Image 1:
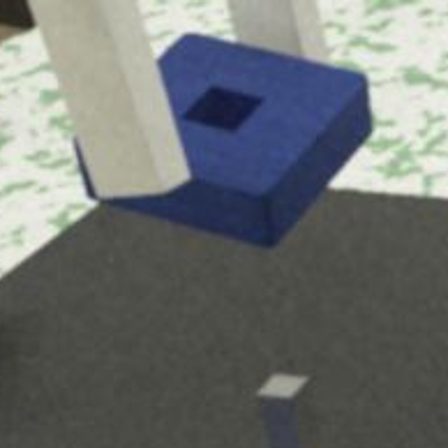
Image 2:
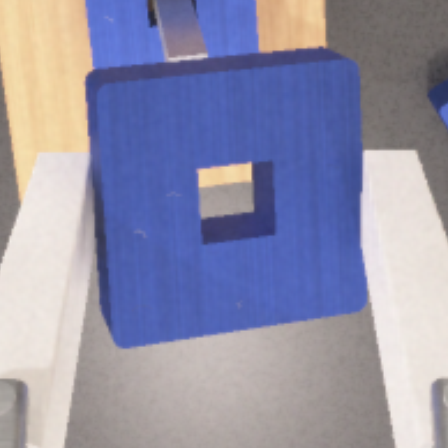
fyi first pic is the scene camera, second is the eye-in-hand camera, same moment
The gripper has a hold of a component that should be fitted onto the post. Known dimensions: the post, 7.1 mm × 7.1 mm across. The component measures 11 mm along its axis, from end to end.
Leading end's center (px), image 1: (232, 163)
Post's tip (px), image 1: (282, 386)
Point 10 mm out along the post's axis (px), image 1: (271, 339)
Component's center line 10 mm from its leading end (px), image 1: (223, 114)
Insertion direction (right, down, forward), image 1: [0.12, 0.80, 0.59]
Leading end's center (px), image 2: (217, 180)
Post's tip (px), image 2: (190, 74)
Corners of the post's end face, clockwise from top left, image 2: (169, 58), (208, 53), (211, 89), (172, 94)
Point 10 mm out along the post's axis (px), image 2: (195, 94)
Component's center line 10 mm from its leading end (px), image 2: (235, 200)
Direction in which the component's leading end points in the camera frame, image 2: [-0.25, -0.12, 0.96]
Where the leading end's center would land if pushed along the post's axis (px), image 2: (188, 71)
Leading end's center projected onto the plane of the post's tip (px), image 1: (285, 385)
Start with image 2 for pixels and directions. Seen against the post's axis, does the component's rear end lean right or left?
Right
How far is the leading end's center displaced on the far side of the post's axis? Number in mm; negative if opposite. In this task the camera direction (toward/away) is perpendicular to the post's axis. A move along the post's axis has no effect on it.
-0.6
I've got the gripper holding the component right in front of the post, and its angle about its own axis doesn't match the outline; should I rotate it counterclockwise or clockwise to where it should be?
Rotate it 3° counterclockwise.
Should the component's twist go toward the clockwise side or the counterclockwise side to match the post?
counterclockwise
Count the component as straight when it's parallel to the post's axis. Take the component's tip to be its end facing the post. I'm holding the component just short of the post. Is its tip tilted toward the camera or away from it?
Away from the camera.
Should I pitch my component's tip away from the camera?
No.
